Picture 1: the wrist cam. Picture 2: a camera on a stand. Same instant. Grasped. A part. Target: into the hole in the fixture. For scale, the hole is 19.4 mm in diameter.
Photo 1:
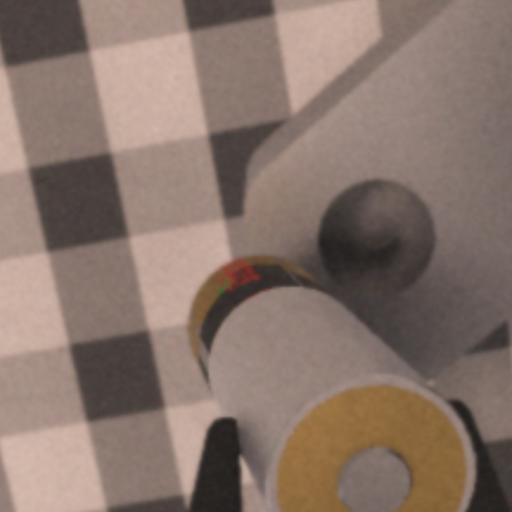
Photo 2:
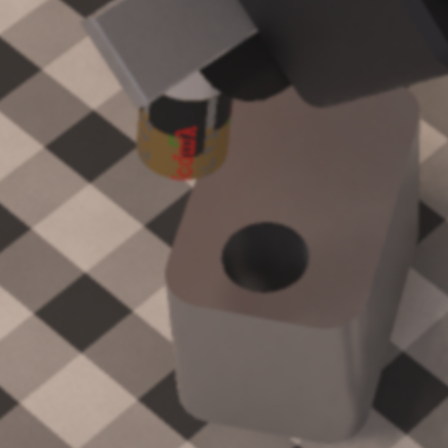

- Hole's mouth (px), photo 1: (376, 239)
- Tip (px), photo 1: (258, 326)
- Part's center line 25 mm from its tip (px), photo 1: (291, 371)
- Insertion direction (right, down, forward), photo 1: [0.01, -0.33, 0.94]
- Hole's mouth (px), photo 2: (265, 257)
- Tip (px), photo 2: (182, 148)
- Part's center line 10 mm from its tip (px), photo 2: (185, 113)
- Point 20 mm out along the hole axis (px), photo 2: (262, 202)
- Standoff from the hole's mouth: 55.8 mm
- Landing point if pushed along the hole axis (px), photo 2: (197, 306)
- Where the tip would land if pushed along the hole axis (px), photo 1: (258, 253)

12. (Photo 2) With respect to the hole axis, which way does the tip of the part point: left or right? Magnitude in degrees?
7 degrees left

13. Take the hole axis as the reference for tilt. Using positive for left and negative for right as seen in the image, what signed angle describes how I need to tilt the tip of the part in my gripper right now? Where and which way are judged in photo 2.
-7°

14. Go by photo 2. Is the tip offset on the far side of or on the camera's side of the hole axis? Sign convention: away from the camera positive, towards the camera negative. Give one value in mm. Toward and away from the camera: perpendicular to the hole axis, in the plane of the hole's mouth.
-11.8

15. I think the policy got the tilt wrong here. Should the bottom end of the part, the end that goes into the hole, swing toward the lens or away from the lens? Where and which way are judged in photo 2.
away

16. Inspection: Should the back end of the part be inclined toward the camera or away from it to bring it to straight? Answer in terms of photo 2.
The back end should be inclined 5° toward the camera.

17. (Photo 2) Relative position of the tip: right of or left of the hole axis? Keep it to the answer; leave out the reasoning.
Left
